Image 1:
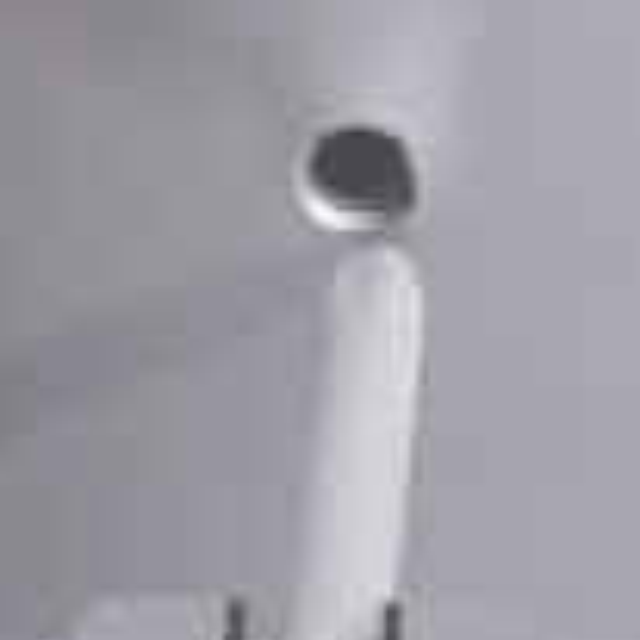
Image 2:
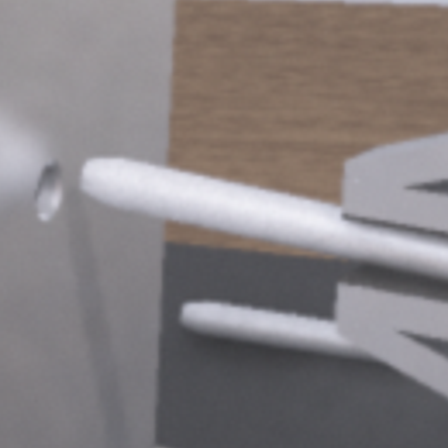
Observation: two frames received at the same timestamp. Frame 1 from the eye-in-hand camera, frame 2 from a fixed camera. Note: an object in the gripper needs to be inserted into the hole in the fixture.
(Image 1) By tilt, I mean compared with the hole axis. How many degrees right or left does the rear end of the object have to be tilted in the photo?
4° right.
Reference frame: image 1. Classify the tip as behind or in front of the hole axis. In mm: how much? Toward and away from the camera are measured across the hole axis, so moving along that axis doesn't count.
4 mm behind
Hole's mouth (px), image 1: (357, 178)
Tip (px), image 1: (377, 272)
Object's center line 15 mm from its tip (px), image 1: (352, 466)
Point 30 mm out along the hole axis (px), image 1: (355, 588)
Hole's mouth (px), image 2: (49, 189)
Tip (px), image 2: (88, 176)
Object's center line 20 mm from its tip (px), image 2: (276, 218)
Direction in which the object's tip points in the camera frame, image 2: [-0.86, -0.17, 0.49]
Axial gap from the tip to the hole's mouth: 2 mm
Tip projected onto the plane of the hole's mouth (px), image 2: (65, 172)
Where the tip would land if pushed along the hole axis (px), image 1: (376, 244)
